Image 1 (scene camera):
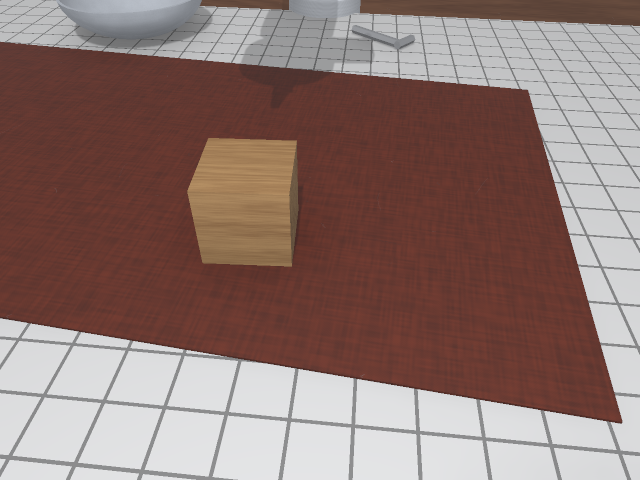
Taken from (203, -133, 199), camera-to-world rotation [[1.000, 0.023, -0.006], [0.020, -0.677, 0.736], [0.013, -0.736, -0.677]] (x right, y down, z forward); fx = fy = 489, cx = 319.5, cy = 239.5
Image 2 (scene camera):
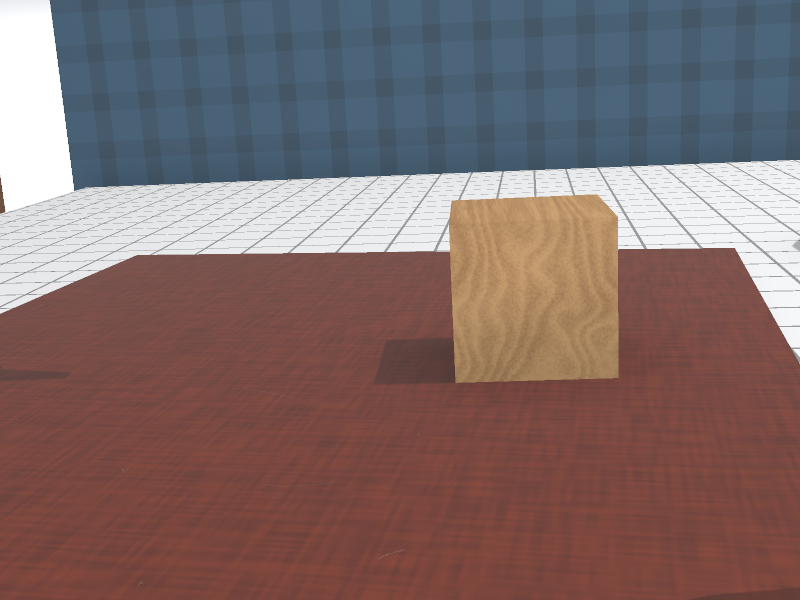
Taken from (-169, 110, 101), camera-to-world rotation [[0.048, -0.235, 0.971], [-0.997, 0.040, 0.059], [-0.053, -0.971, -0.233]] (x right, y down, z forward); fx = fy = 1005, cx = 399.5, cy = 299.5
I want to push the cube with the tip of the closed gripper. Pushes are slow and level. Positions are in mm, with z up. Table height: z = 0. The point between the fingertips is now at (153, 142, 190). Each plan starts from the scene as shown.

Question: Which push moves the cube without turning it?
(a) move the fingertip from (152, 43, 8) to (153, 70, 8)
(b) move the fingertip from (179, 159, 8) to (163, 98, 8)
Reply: (b)
